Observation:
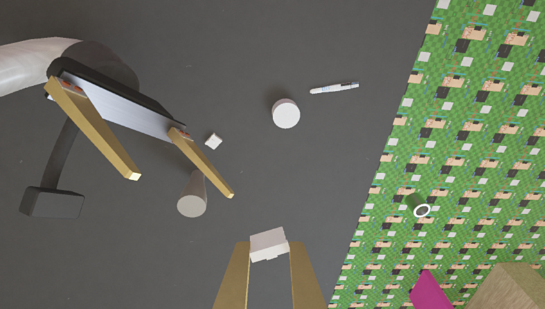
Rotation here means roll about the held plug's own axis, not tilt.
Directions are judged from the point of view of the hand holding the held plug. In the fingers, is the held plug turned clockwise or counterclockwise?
Counterclockwise
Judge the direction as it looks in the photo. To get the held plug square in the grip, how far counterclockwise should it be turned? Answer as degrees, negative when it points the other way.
-15
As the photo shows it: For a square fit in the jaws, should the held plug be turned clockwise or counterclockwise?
Clockwise
